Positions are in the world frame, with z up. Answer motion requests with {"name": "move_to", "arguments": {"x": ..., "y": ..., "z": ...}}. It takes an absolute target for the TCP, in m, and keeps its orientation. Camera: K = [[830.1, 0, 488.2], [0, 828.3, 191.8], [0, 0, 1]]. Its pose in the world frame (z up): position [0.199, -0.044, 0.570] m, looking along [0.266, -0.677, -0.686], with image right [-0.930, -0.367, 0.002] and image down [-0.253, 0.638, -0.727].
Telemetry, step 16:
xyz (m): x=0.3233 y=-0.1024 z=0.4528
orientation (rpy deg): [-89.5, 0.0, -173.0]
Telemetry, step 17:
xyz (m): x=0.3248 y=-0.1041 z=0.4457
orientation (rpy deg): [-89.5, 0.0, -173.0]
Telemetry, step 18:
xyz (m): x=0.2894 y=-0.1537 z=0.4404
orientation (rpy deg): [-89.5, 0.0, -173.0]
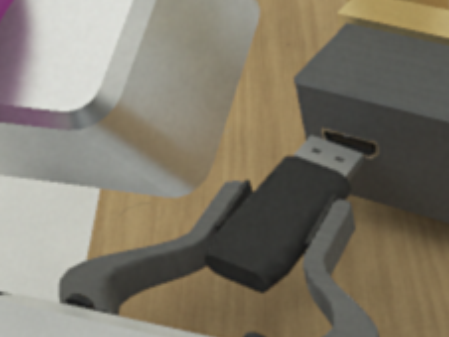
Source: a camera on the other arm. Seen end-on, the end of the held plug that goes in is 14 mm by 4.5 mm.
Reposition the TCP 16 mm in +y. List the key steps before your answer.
Now at x=0.2894 y=-0.1537 z=0.4404
Move by x=0.0000 y=0.0160 z=0.0000
x: 0.2894 + 0.0000 = 0.2894
y: -0.1537 + 0.0160 = -0.1377
z: 0.4404 + 0.0000 = 0.4404
=> {"name": "move_to", "arguments": {"x": 0.2894, "y": -0.1377, "z": 0.4404}}
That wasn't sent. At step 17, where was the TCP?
x=0.3248 y=-0.1041 z=0.4457
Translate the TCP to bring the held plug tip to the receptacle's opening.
{"name": "move_to", "arguments": {"x": 0.2884, "y": -0.1579, "z": 0.4395}}
